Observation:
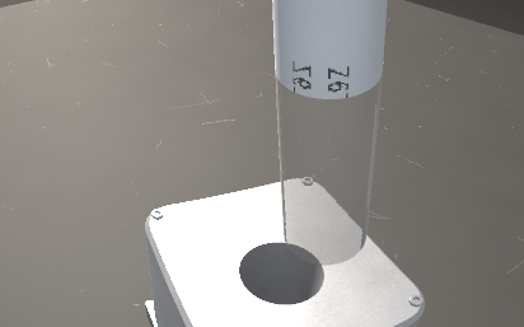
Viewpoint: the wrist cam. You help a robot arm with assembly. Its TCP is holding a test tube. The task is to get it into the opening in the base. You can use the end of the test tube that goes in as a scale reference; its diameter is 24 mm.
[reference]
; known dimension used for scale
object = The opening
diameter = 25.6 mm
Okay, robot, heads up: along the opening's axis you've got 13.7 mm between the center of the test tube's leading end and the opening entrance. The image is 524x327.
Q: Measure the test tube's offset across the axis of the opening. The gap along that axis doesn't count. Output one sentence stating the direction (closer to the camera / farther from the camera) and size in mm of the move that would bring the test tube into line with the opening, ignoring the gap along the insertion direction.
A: Move it 6.3 mm closer to the camera.

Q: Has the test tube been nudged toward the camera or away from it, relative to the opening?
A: Away from it

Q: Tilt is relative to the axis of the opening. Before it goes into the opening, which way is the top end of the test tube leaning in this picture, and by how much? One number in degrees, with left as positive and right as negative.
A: 7°

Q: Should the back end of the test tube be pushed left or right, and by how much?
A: Right, 7°
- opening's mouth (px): (281, 272)
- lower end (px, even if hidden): (325, 235)
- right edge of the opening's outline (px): (324, 279)
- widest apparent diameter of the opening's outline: 85 px
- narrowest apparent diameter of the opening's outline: 62 px
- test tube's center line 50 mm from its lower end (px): (328, 102)
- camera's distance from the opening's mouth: 15.8 cm
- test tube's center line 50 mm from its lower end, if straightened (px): (355, 94)
